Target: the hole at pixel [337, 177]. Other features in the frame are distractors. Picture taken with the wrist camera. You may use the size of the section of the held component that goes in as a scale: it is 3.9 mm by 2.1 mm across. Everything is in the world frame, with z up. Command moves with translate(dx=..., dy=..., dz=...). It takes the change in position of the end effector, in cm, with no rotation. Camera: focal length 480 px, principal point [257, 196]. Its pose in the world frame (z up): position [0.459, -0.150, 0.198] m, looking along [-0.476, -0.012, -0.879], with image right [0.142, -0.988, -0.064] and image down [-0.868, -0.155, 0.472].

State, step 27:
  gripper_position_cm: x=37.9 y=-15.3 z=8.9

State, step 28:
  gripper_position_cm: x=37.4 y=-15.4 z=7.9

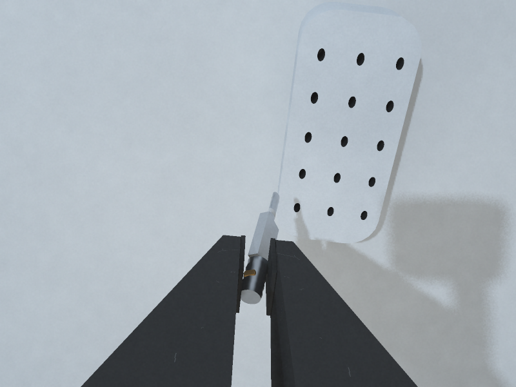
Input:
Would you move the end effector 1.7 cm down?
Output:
translate(dx=0.0, dy=0.0, dz=-1.7)
